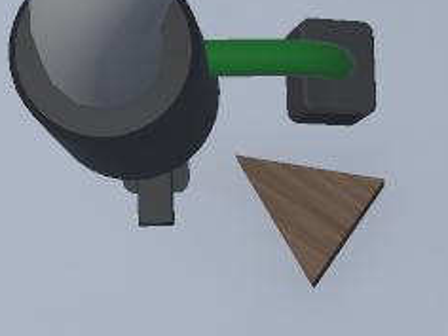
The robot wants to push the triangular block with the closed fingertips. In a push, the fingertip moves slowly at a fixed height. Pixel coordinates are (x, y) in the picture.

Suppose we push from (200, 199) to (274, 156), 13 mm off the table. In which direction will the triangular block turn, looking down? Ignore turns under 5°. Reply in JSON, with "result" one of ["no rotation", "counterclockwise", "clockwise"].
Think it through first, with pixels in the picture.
In the picture, it goes mostly right.
The center of mass is at (311, 209).
The push's line passes above the center of mass.
Pushing right, above the center of mass, turns it clockwise.
Answer: {"result": "clockwise"}
